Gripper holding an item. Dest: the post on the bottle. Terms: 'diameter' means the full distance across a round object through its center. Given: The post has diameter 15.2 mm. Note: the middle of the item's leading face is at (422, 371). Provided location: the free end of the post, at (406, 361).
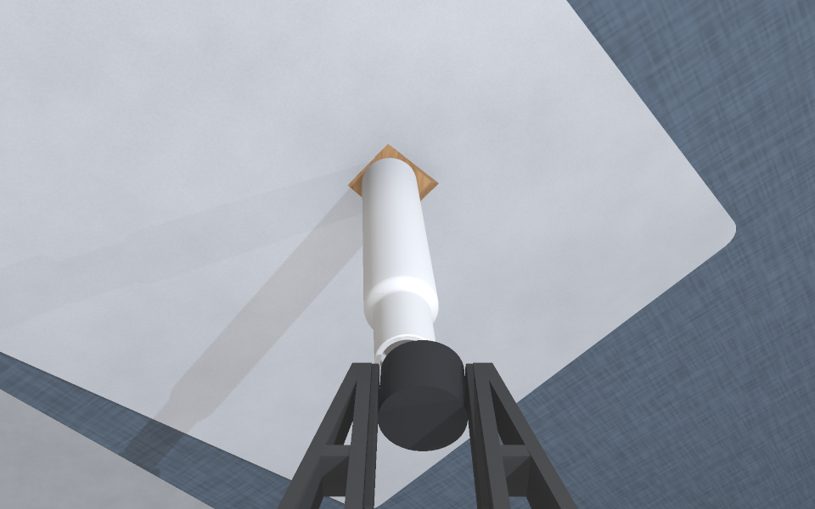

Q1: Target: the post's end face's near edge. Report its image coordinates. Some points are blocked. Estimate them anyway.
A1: (403, 335)

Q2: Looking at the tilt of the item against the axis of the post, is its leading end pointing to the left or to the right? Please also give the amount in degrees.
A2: 4.6 degrees right

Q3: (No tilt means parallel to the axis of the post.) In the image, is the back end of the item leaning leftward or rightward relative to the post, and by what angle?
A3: Leftward, 4.6°

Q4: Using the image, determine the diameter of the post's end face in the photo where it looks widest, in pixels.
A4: 64

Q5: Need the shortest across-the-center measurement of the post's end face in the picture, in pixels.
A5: 52

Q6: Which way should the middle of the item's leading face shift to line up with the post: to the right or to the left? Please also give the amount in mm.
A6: 3 mm left

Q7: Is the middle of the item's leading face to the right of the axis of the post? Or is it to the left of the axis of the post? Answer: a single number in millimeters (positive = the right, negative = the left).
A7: 3

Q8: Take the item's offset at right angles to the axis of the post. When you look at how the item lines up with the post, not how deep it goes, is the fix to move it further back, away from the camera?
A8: Yes

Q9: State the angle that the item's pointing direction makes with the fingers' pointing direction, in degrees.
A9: 3.3

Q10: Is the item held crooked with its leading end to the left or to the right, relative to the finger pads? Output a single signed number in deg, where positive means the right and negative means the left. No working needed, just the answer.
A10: 0.9

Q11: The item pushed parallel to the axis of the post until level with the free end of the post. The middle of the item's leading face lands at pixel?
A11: (420, 351)

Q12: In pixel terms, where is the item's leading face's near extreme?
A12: (418, 339)

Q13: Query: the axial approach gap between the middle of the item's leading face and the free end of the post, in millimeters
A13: 8

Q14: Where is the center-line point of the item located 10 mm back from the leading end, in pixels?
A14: (422, 402)

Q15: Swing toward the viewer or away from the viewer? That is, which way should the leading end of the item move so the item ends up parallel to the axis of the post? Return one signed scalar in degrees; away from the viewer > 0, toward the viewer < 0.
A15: 4.4

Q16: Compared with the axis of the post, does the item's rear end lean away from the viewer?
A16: yes

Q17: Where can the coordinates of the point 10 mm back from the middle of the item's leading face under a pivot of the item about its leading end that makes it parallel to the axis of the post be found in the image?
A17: (426, 399)

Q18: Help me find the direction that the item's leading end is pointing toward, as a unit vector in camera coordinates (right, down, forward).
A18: [0.02, -0.54, 0.84]
